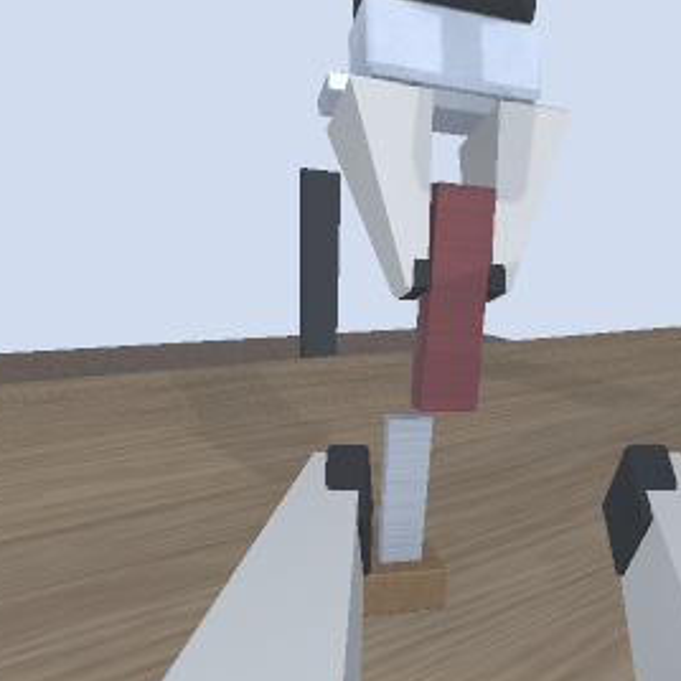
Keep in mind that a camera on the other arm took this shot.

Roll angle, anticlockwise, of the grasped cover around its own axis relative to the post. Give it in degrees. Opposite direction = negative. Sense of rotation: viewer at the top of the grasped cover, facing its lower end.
2

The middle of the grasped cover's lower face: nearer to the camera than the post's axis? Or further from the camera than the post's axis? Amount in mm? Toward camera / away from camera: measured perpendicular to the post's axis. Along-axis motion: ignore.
Hard to tell from this view: somewhere between 14 mm nearer and 1 mm further. A closer look or another angle would help.

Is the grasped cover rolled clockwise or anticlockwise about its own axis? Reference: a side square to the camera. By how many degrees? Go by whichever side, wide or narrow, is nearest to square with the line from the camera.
Anticlockwise, 23 degrees

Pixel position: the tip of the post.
(409, 416)

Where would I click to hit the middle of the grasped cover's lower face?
(442, 408)

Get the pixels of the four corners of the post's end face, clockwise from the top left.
(385, 414), (427, 413), (432, 418), (389, 419)

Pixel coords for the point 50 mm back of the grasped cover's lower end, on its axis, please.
(454, 266)

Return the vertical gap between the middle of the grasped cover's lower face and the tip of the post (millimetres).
4 mm

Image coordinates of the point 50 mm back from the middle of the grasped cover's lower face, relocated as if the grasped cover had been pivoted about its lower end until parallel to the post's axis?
(455, 266)

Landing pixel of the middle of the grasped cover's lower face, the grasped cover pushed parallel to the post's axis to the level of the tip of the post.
(441, 419)
